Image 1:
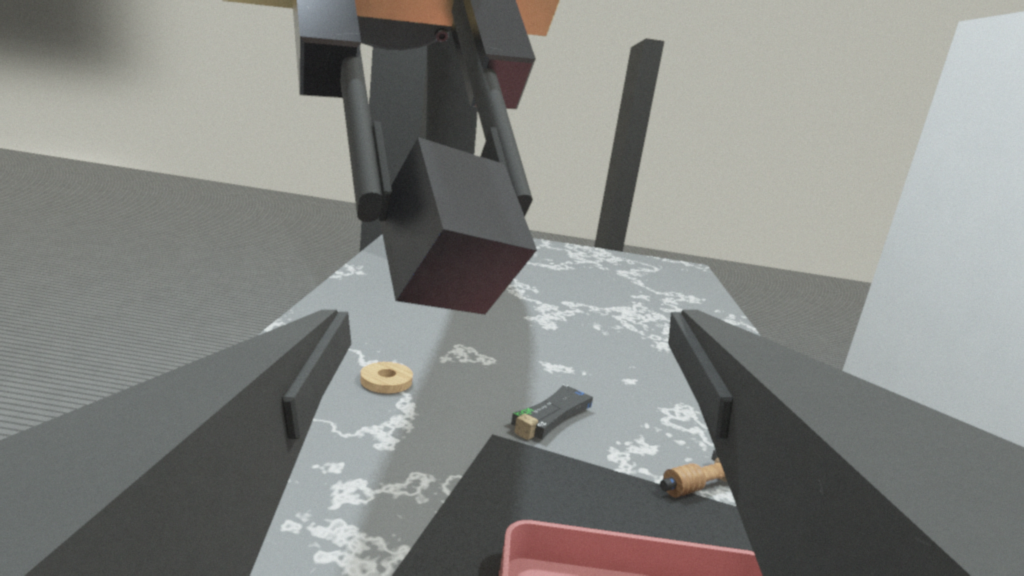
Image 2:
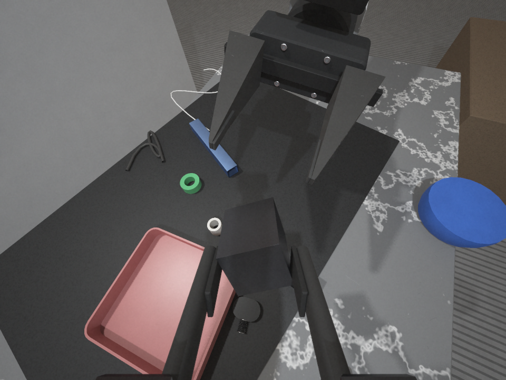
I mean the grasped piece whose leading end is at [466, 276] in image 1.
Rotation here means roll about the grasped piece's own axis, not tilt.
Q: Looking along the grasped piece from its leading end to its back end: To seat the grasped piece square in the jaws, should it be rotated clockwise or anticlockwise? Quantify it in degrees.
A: 17 degrees anticlockwise
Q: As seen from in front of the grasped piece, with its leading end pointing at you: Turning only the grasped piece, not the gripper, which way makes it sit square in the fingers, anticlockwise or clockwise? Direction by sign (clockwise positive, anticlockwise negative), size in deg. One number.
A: -17
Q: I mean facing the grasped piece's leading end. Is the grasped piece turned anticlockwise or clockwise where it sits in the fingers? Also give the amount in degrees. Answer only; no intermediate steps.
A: 17 degrees clockwise
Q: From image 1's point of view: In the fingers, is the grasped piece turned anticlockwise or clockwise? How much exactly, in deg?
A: 17 degrees clockwise
